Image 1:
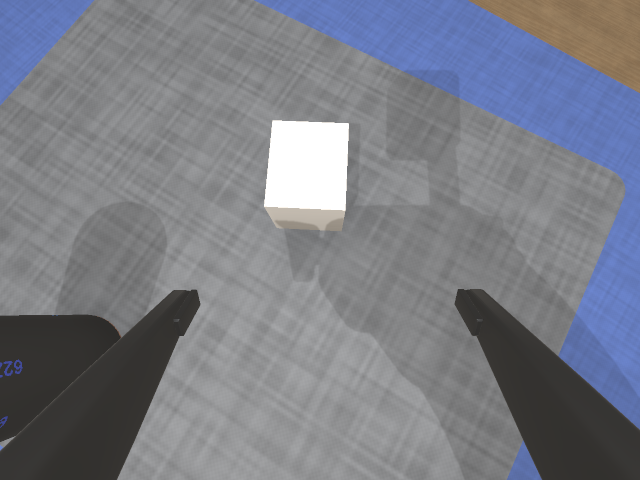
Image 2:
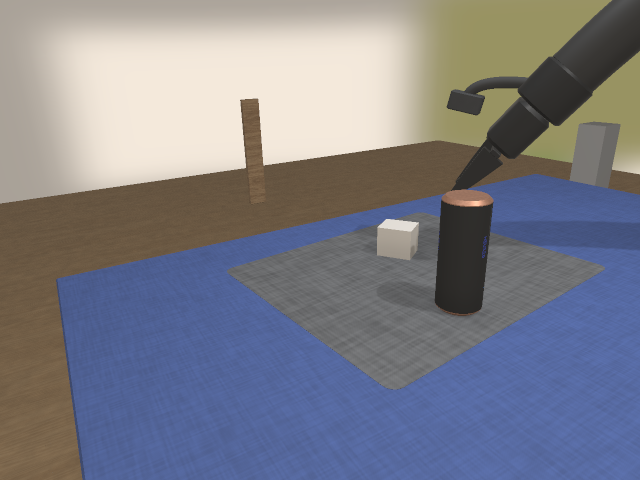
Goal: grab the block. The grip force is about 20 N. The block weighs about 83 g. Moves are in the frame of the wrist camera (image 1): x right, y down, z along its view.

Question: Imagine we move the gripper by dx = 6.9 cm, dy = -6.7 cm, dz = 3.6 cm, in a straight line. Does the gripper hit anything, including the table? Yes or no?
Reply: No

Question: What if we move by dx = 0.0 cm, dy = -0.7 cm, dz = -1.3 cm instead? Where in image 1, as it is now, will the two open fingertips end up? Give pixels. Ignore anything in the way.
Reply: (181, 278) and (475, 277)

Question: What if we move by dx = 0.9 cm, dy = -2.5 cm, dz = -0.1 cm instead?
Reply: (226, 219) and (484, 217)
